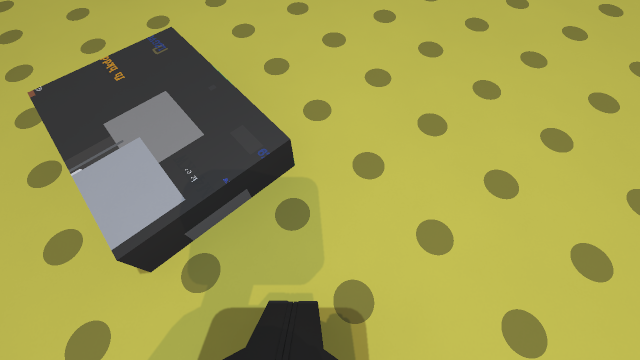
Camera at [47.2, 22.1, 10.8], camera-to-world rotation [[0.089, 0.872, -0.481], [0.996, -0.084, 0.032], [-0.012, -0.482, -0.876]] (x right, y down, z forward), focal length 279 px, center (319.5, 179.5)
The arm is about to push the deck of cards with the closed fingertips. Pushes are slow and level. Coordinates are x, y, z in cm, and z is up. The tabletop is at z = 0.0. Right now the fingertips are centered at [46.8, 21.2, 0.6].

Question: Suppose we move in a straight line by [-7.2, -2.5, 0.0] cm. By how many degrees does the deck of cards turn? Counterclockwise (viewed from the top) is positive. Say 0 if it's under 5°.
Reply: 9

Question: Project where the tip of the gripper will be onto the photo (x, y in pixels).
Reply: [231, 148]

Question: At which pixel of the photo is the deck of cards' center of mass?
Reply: [162, 129]

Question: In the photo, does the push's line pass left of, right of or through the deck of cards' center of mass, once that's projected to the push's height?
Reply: Right of it
